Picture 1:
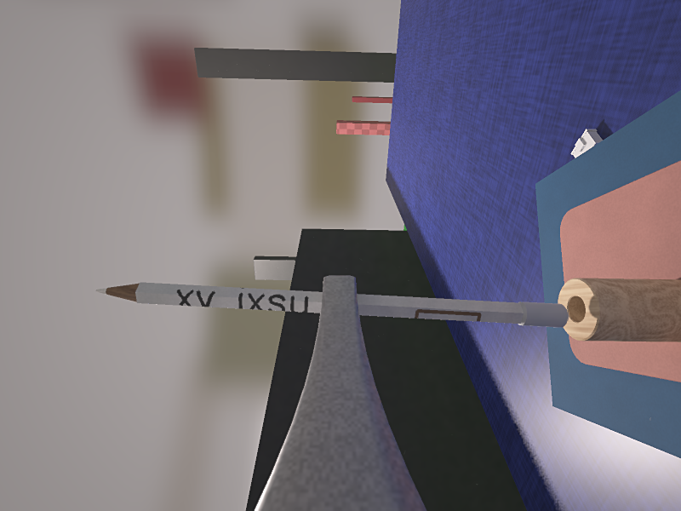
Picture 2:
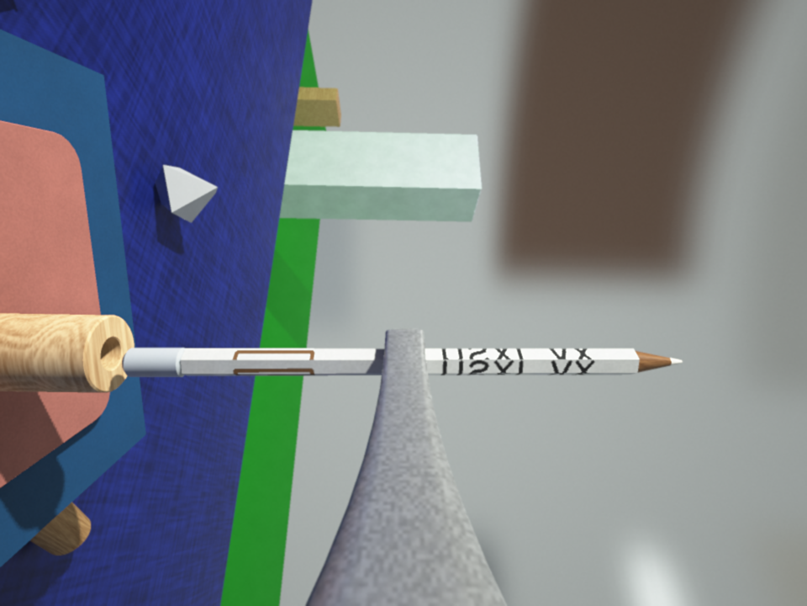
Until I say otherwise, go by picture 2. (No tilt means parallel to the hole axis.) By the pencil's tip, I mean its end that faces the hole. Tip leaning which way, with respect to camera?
Toward the camera.
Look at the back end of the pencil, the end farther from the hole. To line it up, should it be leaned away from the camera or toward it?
Toward it
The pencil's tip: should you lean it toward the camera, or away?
away
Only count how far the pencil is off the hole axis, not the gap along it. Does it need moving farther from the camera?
Yes.
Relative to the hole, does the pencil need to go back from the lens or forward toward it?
Back from the lens, 1.5 mm.
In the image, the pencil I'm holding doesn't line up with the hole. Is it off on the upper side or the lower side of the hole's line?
lower
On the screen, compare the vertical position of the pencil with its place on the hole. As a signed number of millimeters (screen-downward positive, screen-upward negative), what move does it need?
-2.1 mm
